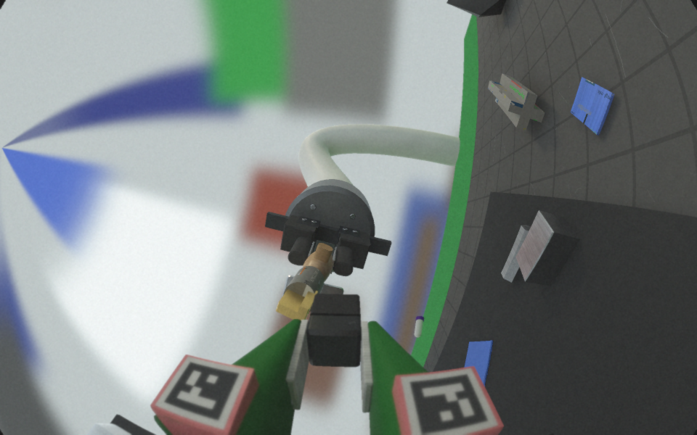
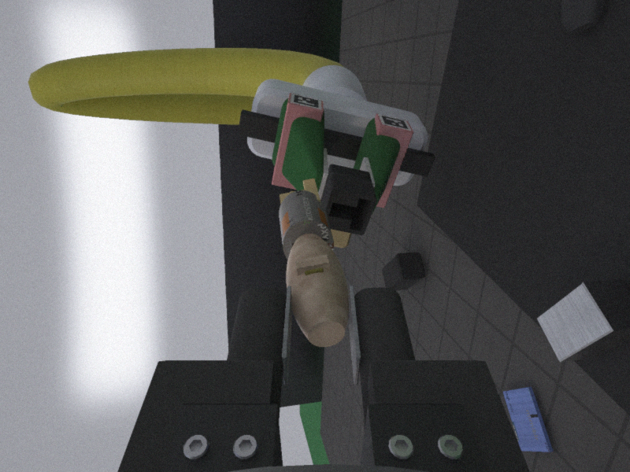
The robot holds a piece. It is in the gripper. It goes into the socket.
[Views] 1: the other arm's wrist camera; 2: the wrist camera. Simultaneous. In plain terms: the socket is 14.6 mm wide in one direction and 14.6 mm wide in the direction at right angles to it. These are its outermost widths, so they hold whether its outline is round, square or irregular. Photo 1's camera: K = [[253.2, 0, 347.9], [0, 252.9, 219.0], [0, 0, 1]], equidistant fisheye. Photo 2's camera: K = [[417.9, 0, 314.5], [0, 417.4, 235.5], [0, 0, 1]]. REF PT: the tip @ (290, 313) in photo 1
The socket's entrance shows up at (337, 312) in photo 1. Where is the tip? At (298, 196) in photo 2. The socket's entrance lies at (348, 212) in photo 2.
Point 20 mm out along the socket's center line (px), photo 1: (339, 288)
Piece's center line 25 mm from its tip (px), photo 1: (306, 286)
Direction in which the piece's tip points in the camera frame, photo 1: [-0.14, 0.26, -0.96]
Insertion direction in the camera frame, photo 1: [-0.01, 0.25, -0.97]
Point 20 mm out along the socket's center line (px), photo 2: (352, 241)
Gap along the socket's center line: 3.3 mm
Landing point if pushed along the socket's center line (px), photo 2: (298, 192)
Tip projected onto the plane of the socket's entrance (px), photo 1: (288, 318)

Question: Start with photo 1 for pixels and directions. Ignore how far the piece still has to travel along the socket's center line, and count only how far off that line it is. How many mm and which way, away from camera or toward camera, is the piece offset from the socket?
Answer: 9.1 mm away from the camera.

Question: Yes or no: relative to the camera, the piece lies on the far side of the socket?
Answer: Yes

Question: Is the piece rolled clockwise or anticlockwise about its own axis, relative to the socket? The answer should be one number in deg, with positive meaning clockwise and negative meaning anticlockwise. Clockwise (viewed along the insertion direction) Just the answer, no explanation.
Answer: -22

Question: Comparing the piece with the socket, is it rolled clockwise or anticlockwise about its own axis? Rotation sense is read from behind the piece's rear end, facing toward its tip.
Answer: Anticlockwise

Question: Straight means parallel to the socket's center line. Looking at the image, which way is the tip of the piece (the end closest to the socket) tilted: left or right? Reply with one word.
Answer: left

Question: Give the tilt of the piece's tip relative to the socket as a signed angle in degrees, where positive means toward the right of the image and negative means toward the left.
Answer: -7°

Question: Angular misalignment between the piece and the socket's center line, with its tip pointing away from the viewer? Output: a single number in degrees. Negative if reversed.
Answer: 2

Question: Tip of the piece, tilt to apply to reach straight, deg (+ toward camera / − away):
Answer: 2°

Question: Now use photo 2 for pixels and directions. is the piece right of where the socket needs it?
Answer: no
